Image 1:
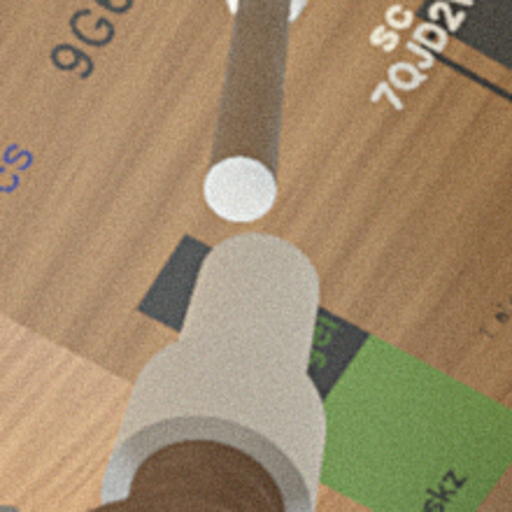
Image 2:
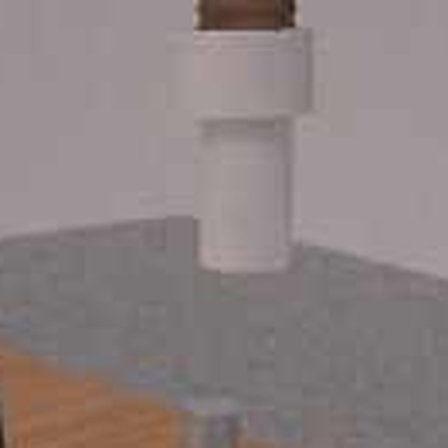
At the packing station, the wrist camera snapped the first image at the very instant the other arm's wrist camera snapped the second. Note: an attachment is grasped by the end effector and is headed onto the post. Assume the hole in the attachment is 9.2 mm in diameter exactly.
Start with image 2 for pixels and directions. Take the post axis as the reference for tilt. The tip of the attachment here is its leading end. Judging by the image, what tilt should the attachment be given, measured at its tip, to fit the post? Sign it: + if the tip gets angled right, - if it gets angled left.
-5°

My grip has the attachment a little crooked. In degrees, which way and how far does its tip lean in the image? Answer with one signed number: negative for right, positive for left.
-5°

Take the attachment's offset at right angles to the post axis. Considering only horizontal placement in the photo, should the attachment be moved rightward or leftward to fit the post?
It should be moved leftward.

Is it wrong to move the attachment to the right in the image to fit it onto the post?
Yes
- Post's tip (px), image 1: (240, 189)
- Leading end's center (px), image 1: (259, 285)
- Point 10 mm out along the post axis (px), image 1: (234, 233)
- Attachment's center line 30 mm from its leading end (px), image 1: (213, 478)
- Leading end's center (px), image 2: (246, 264)
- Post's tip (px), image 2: (211, 406)
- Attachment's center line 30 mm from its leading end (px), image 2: (246, 54)
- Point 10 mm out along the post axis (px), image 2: (216, 341)
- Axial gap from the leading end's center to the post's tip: 22 mm
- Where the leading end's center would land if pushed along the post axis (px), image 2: (235, 407)
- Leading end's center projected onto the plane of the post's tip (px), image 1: (268, 185)
